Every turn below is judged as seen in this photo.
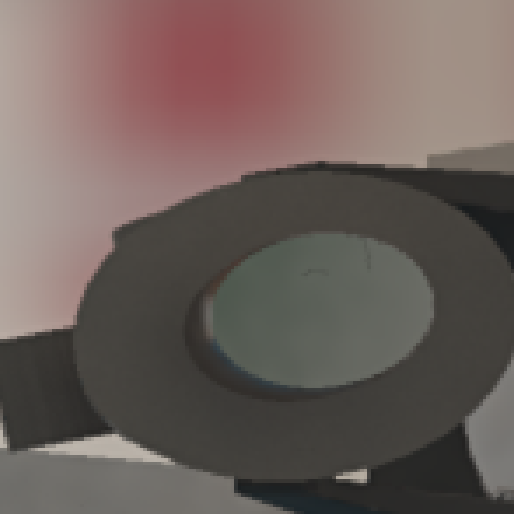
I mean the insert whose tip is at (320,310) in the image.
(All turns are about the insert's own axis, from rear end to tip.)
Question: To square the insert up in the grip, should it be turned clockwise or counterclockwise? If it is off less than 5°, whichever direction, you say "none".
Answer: Clockwise
